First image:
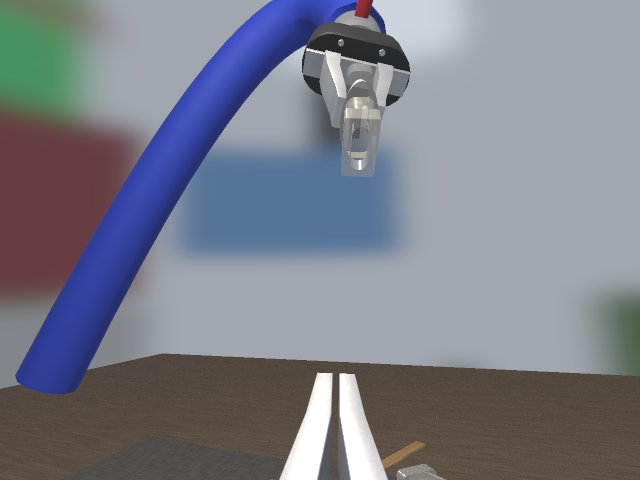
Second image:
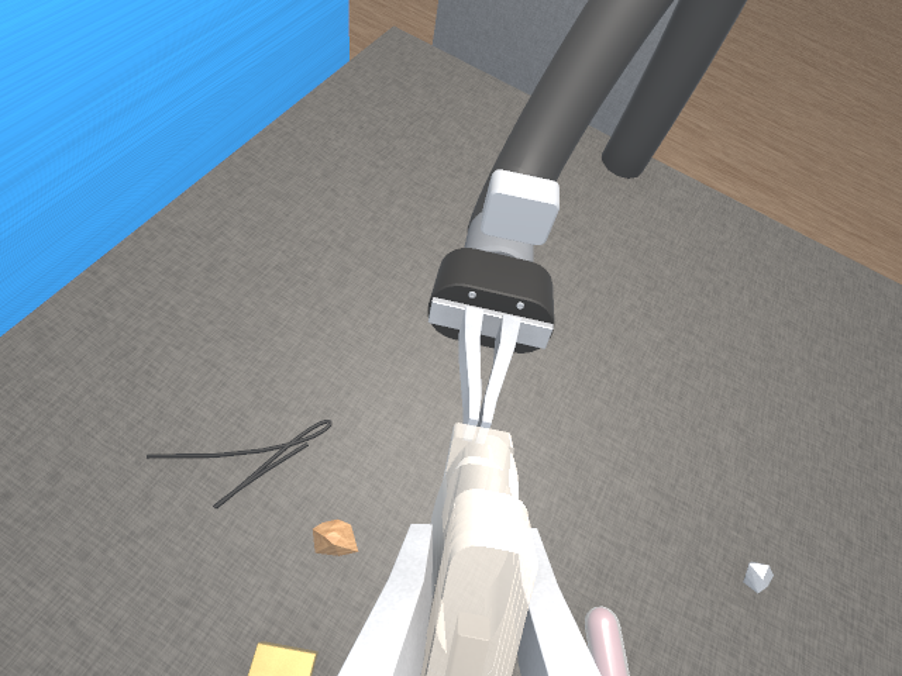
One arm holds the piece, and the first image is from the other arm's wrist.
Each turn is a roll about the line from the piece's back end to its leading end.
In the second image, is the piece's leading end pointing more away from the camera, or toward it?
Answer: Away
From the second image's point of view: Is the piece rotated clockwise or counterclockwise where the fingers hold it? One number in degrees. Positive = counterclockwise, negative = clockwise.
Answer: -10
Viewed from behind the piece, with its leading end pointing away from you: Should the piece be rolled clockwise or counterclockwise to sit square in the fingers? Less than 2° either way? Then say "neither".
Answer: Counterclockwise
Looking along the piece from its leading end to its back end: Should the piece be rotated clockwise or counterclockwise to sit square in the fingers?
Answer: Clockwise
